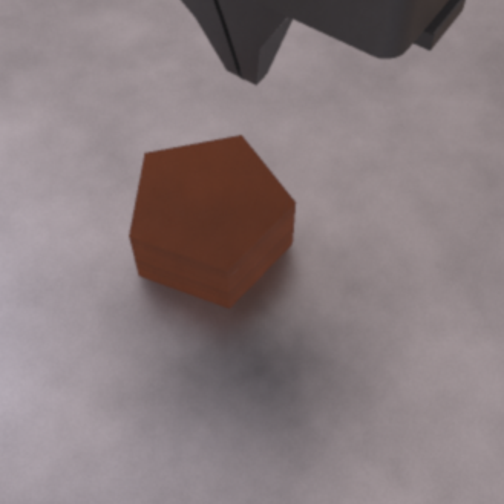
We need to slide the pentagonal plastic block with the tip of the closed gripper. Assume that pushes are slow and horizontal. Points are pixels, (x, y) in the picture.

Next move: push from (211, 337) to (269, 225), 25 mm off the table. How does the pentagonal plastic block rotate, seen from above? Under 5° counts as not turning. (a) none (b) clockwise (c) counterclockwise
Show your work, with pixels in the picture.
In the picture, it goes mostly up.
The center of mass is at (209, 218). Projected to the push's height, it's at (208, 204).
The push's line passes right of the center of mass.
Pushing up, right of the center of mass, turns it counterclockwise.
Answer: c
